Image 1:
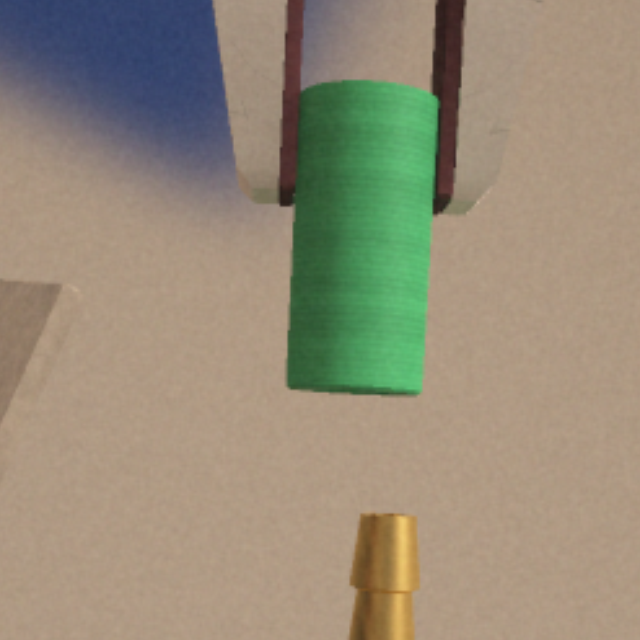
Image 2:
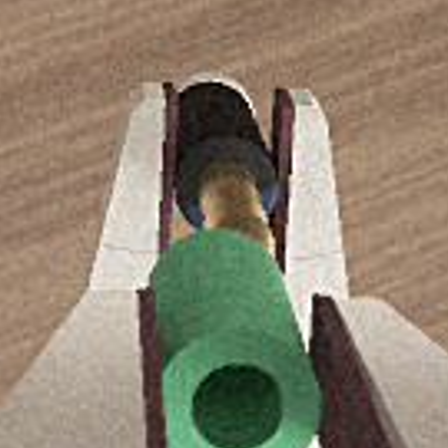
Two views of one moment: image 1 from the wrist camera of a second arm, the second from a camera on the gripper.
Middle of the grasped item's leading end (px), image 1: (353, 391)
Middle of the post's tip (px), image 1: (388, 514)
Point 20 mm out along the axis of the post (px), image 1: (400, 292)
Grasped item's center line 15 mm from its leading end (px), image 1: (362, 223)
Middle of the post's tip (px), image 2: (246, 264)
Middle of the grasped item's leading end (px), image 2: (215, 293)
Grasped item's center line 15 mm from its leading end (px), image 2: (227, 354)
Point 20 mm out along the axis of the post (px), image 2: (265, 337)
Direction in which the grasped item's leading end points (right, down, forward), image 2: [-0.06, -0.14, 0.99]
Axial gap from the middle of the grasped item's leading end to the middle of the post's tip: 11.0 mm
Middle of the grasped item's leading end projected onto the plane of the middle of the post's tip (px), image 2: (208, 256)
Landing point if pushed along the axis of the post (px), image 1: (347, 512)
